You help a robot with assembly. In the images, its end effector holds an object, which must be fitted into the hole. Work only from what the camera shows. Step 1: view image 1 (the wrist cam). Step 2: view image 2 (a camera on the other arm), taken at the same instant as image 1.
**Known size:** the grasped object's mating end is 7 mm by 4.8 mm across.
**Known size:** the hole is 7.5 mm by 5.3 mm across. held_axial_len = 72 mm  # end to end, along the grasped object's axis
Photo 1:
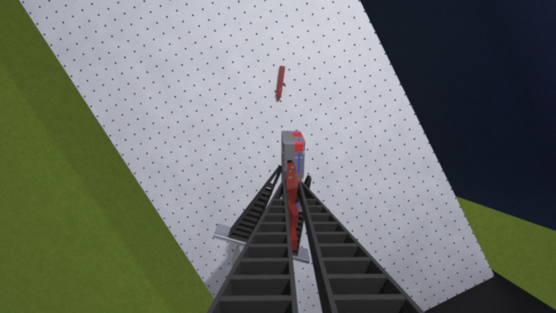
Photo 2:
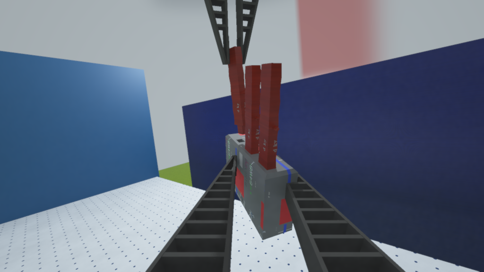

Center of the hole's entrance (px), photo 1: (289, 163)
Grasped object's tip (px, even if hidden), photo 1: (292, 165)
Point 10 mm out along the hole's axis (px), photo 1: (290, 167)
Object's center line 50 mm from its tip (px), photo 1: (292, 184)
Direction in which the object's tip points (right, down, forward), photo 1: [0.06, -0.26, 0.96]
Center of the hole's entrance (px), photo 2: (240, 140)
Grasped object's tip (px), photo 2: (242, 133)
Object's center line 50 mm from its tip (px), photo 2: (236, 76)
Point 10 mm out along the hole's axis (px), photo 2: (240, 130)
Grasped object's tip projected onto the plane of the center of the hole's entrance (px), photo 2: (242, 140)
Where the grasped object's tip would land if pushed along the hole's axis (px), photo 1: (291, 163)
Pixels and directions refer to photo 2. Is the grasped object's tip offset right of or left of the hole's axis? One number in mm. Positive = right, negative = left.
1.9
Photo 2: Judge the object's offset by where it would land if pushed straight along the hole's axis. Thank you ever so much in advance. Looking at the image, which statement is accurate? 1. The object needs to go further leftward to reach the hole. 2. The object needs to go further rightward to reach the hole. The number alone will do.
1
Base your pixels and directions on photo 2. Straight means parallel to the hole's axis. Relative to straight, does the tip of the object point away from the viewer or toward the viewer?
toward
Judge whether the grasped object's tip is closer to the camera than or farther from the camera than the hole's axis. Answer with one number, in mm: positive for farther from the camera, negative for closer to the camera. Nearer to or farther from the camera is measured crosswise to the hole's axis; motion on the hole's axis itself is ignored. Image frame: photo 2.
0.9
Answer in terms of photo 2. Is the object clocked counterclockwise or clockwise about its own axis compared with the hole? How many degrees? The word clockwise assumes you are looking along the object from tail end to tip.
Can't tell exactly from this view: somewhere between 12° counterclockwise and 50° counterclockwise. A closer look or another angle would help.
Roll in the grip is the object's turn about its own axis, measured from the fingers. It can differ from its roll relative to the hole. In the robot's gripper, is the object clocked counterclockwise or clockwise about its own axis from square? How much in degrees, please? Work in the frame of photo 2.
Hard to tell from this view: somewhere between 16° clockwise and 22° counterclockwise. A closer look or another angle would help.
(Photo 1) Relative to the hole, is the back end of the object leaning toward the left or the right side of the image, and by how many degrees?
Toward the left side, 3 degrees
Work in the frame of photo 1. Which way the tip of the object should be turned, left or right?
It should be turned to the left.
